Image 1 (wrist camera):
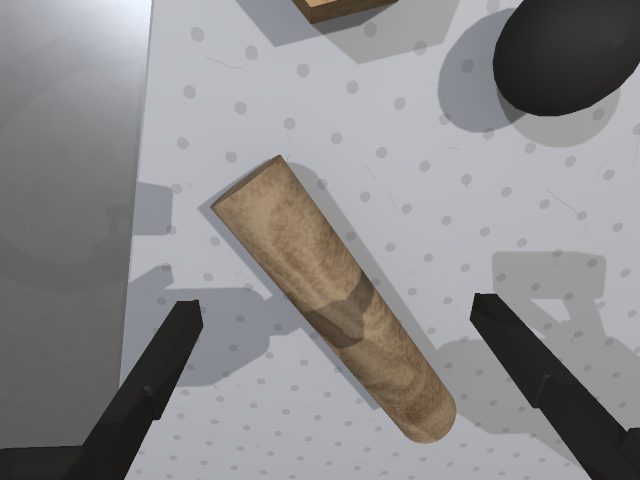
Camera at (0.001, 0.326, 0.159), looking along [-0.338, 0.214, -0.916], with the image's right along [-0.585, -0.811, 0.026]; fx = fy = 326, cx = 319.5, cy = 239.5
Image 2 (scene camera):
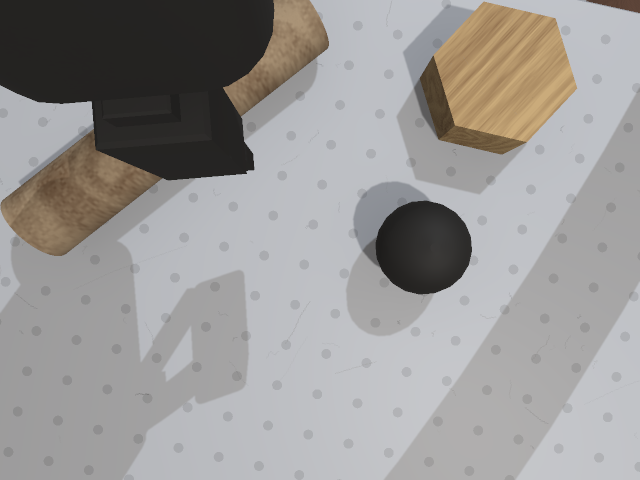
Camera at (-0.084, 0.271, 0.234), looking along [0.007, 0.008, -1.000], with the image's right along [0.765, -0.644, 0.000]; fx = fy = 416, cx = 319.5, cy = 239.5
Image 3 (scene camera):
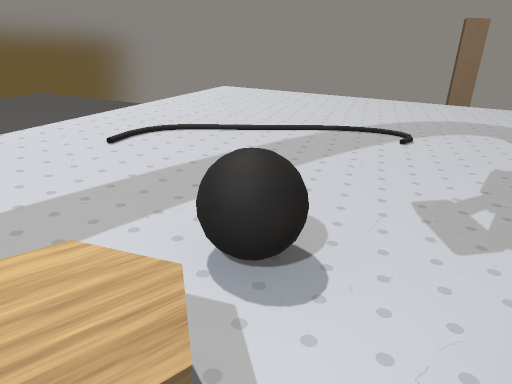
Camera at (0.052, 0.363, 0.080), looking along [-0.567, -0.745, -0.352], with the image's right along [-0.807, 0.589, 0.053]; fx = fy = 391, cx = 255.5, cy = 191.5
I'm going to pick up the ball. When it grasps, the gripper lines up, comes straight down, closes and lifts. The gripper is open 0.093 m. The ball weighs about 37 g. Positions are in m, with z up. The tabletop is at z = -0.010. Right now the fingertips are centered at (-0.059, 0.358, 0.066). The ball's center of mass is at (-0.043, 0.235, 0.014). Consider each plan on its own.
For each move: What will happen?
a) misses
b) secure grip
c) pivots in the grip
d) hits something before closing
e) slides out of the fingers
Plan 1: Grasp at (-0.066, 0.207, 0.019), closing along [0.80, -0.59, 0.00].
a
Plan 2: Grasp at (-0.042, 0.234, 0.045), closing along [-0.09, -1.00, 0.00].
a
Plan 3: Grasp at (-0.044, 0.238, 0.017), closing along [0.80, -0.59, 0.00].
b
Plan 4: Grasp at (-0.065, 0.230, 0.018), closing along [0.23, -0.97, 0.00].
e
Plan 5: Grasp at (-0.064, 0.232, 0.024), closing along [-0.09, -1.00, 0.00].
e
